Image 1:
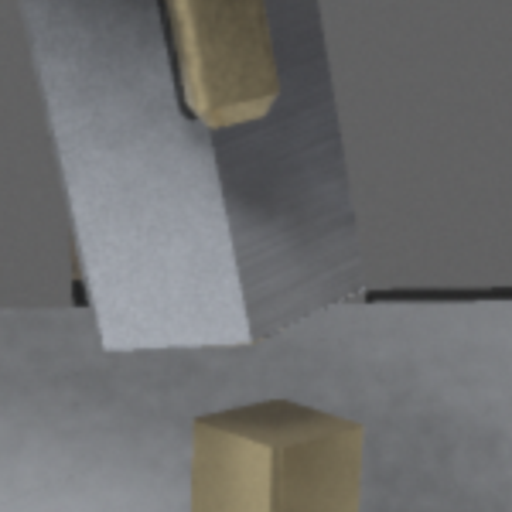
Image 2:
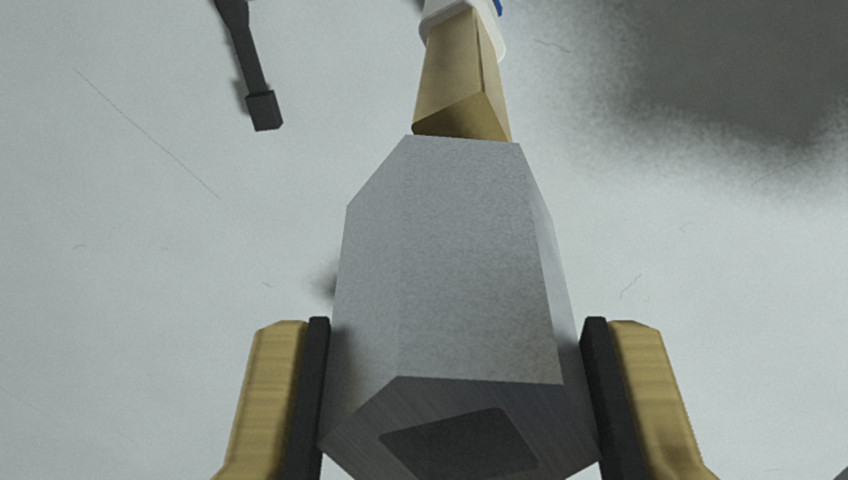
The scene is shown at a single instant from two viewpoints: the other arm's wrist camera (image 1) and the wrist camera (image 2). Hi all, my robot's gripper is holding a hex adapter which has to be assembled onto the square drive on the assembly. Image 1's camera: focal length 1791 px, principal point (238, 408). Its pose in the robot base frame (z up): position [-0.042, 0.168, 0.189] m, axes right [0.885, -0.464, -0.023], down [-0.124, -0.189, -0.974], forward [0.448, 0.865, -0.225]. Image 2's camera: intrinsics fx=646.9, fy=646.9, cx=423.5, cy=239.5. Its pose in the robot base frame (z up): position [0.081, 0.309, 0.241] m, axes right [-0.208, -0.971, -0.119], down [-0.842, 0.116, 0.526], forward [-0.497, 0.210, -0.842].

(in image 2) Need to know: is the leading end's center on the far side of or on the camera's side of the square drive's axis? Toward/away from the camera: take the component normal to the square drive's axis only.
Far side

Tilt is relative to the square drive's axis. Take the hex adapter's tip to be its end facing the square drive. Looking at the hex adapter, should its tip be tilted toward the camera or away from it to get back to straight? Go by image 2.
away

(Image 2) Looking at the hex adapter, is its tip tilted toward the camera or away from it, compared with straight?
toward

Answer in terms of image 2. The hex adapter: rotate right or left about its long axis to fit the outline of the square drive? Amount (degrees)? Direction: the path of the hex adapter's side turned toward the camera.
2.8° left

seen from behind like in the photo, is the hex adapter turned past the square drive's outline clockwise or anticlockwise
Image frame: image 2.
clockwise

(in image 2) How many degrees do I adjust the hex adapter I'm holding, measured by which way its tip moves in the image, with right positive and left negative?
2.5°

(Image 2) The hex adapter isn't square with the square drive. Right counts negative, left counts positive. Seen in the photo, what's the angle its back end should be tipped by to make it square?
2.5°
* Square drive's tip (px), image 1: (278, 422)
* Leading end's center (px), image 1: (223, 298)
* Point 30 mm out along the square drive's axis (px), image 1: (289, 122)
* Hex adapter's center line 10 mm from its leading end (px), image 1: (204, 202)
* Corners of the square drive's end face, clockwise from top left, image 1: (189, 418), (279, 397), (367, 426), (276, 449)
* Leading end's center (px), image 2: (450, 211)
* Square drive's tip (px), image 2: (463, 143)
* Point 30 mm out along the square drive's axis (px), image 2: (464, 238)
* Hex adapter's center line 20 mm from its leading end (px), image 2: (455, 320)
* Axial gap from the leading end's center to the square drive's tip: 13 mm
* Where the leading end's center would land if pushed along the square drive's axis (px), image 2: (451, 175)
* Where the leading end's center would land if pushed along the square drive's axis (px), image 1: (220, 420)

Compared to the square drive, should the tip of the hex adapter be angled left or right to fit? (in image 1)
Left.

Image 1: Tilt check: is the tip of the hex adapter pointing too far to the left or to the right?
right
